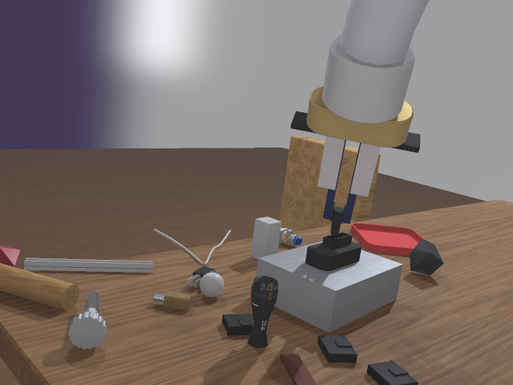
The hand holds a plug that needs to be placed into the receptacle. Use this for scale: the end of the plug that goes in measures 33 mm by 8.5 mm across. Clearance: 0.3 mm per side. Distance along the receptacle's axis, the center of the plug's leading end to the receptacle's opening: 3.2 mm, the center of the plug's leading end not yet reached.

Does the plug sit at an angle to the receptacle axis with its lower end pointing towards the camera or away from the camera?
Towards
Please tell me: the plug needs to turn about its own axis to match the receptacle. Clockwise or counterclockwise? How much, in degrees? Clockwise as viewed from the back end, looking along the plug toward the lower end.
Clockwise, 33 degrees
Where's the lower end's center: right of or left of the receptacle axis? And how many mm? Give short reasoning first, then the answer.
Lower end at [334, 231], receptacle at [338, 236]
Gap along the axis ≈ 3.2 mm
Pushed straight in, it lands at [333, 234]
Its miss has a component of 4.4 px left
Scale that way ≈ 0.92 px/mm
Offset = 4.4 / 0.92 = 4.8 mm
Final answer: Left, 4.8 mm
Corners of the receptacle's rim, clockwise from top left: [326, 237], [343, 232], [349, 235], [333, 239]
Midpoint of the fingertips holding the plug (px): [336, 217]
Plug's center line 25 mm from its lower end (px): [339, 209]
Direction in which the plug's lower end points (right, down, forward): [-0.18, 0.97, 0.16]
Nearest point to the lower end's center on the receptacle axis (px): [338, 233]
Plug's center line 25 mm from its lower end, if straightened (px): [337, 209]
